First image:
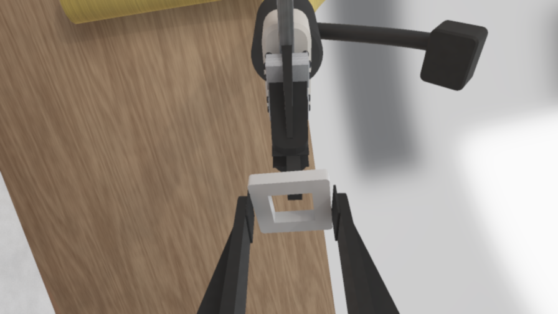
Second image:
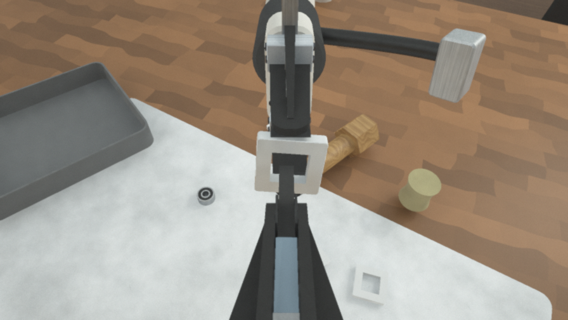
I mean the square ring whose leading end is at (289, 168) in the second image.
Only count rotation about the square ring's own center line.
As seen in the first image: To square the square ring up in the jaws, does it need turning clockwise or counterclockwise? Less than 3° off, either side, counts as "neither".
Clockwise
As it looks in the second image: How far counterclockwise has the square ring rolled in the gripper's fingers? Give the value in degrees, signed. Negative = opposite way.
-5.4
